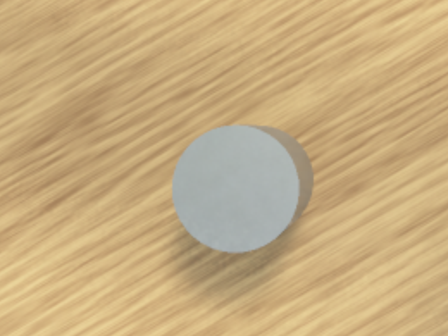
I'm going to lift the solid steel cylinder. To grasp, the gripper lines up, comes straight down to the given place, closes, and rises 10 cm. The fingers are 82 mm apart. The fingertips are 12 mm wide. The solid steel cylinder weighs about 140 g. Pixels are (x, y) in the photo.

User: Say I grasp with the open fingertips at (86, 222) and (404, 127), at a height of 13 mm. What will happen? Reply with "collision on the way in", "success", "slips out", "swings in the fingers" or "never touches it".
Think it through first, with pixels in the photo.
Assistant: Way in: clear.
The fingers overlap it by 14 mm from their tips.
Width at the pads: 28 mm
Once gripped, the pads press on it head-on.
Weight: about 140 g
Center of mass: (248, 184), 2 mm horizontally from the middle of where it's gripped
The pads can hold that.
Answer: success
